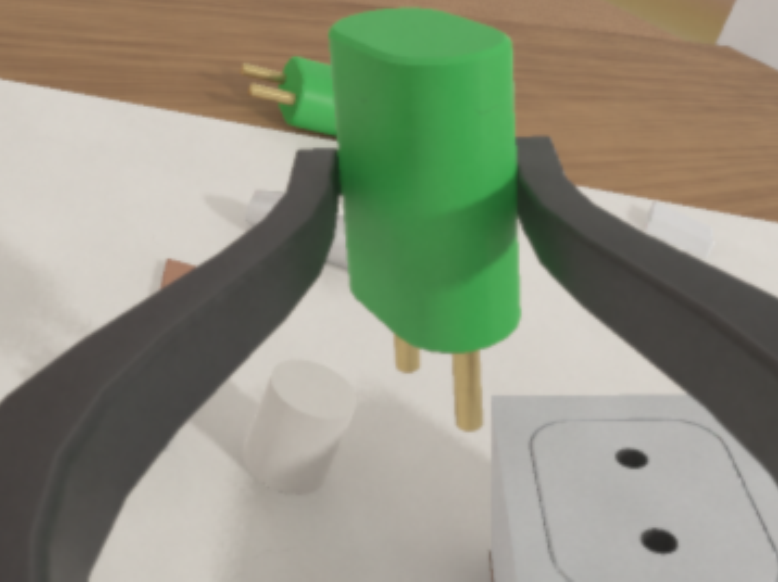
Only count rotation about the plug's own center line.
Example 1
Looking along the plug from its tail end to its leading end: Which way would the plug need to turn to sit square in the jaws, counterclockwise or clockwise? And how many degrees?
clockwise, 29.2°
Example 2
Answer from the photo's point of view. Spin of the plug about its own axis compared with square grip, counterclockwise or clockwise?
counterclockwise
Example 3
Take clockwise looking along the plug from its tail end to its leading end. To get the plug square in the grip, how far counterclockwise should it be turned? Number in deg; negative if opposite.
-29.2
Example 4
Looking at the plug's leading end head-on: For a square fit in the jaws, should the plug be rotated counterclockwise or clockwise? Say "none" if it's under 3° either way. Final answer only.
counterclockwise
